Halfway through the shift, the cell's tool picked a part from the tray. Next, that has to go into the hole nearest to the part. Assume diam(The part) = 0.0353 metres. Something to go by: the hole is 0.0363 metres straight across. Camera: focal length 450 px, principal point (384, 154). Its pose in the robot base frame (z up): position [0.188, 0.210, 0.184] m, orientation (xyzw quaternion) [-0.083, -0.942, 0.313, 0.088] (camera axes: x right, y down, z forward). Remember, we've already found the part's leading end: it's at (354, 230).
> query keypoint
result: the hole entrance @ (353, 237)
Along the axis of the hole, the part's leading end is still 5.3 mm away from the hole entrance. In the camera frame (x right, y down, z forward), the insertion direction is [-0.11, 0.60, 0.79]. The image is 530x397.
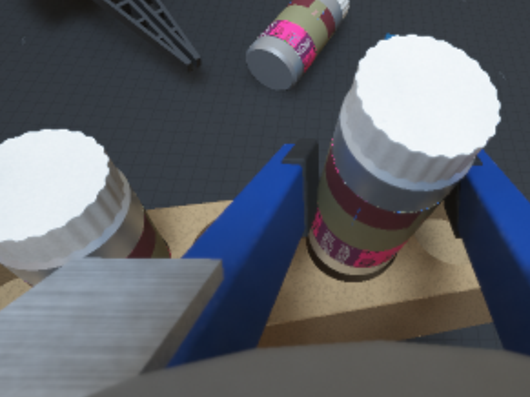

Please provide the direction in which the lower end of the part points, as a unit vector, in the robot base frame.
[0.11, -0.14, -0.98]

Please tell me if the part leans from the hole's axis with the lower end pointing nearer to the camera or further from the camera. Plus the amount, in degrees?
5.8° further

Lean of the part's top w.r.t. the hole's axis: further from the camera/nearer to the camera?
Nearer

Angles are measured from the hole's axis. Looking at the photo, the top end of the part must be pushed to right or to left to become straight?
left

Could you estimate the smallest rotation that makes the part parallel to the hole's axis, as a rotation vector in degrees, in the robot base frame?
[8, 7, 0]
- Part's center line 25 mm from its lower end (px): (368, 203)
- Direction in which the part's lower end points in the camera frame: [-0.25, 0.50, 0.83]
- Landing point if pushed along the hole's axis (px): (353, 236)
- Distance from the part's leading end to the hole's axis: 0.0003 m
